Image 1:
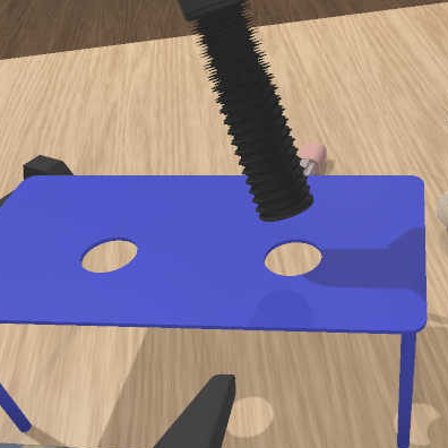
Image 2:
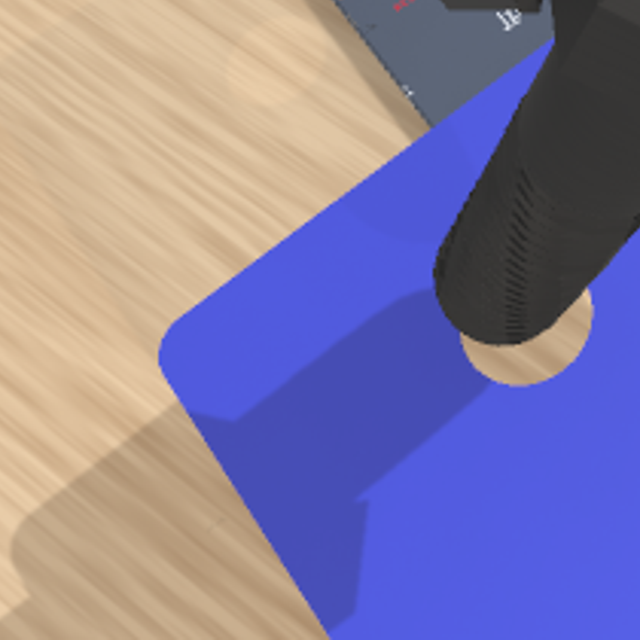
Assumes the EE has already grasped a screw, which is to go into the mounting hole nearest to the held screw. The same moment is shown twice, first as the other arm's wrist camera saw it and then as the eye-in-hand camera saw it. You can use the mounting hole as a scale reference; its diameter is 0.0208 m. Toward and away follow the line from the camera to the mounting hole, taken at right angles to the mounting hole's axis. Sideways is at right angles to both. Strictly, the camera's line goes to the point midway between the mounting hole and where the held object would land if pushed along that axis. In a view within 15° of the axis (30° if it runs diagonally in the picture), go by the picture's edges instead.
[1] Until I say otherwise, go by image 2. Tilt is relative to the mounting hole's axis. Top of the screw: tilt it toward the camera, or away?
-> Away
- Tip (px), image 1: [287, 210]
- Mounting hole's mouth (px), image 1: [292, 256]
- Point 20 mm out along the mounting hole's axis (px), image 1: [286, 209]
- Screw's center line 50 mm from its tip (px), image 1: [231, 50]
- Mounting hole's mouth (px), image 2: [525, 316]
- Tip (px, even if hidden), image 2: [501, 278]
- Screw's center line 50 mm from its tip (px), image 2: [581, 166]
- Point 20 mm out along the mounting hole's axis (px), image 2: [501, 277]
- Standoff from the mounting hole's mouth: 19.8 mm
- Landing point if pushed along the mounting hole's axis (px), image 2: [524, 317]
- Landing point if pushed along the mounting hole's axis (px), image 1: [293, 256]

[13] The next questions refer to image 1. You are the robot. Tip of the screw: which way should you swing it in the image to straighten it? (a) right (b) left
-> b

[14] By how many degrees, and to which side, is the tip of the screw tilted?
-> 11° to the right
